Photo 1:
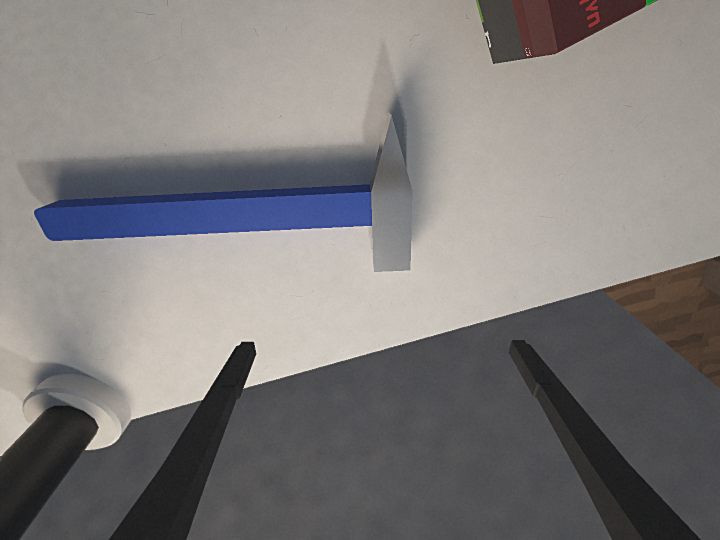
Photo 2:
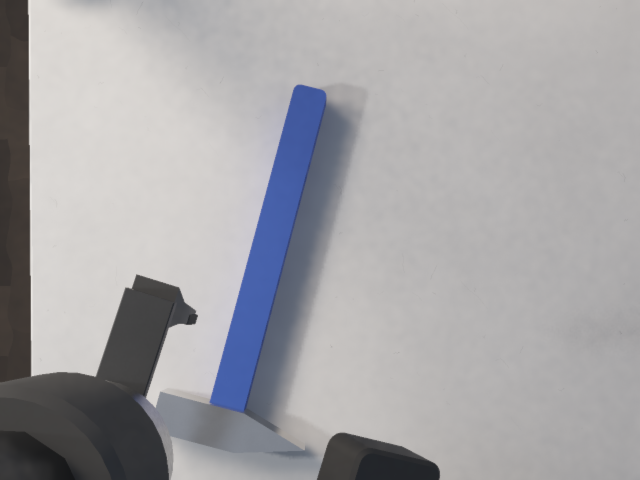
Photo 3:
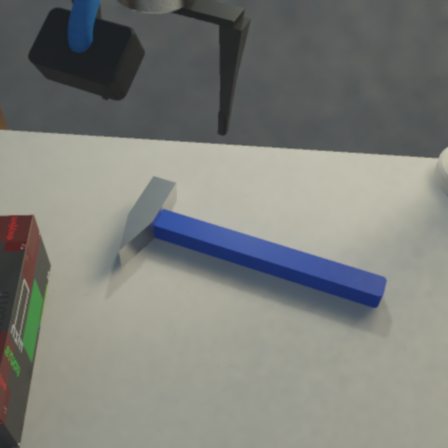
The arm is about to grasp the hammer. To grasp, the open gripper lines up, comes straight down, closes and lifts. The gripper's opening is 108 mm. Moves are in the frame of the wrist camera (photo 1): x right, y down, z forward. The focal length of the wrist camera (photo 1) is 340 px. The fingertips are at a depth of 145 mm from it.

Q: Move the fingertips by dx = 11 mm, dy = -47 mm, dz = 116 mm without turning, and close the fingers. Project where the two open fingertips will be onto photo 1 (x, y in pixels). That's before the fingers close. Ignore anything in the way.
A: [316, 251] and [457, 250]

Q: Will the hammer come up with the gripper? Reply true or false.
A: true
